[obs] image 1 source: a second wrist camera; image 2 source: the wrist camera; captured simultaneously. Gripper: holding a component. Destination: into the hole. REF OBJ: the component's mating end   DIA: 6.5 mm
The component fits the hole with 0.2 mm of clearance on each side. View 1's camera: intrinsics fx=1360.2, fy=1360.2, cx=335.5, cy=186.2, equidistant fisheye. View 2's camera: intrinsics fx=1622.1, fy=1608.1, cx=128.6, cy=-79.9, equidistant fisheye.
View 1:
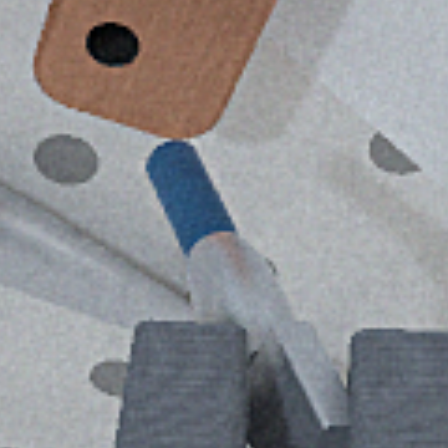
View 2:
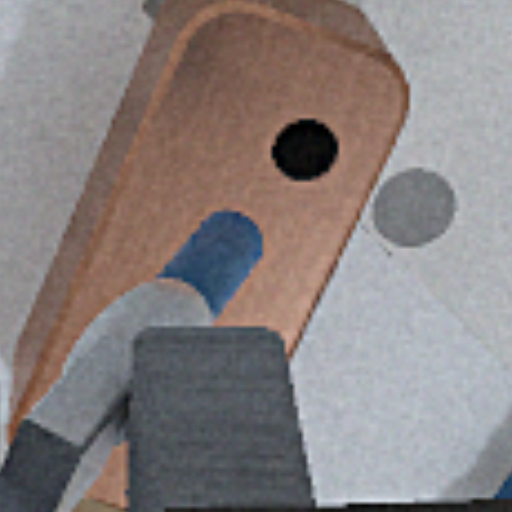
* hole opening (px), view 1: (112, 45)
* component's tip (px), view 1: (171, 161)
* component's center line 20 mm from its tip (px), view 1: (225, 273)
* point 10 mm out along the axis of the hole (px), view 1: (102, 91)
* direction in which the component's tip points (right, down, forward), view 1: [-0.38, -0.62, 0.69]
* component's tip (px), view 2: (231, 240)
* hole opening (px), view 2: (305, 150)
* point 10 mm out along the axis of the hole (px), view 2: (318, 183)
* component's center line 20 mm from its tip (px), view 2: (161, 329)
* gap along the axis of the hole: 24 mm
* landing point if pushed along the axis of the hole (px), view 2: (211, 154)
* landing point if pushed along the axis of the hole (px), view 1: (188, 44)
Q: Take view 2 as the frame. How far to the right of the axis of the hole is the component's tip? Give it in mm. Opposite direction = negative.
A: -10
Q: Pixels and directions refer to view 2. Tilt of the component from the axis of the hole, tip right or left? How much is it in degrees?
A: 21° right
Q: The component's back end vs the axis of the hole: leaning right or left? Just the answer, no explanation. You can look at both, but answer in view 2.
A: left
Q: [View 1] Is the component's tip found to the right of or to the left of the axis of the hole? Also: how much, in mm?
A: 10 mm right
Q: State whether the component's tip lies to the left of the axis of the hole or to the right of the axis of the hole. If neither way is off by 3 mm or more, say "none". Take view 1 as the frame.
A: right
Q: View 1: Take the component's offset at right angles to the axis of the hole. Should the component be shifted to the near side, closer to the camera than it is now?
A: No
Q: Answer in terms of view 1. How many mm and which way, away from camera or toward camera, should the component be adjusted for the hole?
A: 2 mm away from the camera.
